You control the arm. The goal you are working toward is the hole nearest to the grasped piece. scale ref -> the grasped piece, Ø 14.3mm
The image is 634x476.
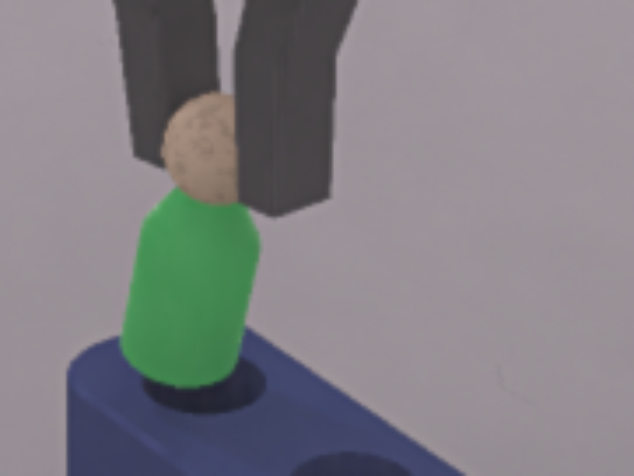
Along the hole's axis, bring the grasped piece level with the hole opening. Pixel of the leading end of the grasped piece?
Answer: (177, 386)
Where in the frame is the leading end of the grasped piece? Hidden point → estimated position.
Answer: (178, 350)
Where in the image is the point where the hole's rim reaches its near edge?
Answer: (203, 414)
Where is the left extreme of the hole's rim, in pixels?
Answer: (141, 380)
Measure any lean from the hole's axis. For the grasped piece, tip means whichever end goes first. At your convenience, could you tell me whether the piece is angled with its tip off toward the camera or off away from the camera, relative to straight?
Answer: Away
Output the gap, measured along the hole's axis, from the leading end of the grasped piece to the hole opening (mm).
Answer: 5.1 mm
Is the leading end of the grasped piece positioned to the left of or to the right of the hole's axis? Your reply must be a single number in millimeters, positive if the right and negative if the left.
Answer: -3.1
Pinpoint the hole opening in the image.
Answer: (203, 381)
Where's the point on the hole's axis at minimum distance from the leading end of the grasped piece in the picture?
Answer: (204, 345)
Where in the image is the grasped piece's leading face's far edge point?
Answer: (180, 315)
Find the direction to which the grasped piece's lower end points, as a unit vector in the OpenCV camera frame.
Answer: [-0.19, 0.76, 0.62]
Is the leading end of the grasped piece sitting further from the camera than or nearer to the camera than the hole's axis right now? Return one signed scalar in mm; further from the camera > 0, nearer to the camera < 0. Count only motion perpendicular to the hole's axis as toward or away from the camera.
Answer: -1.3
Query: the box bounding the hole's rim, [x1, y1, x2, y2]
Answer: [141, 349, 266, 414]
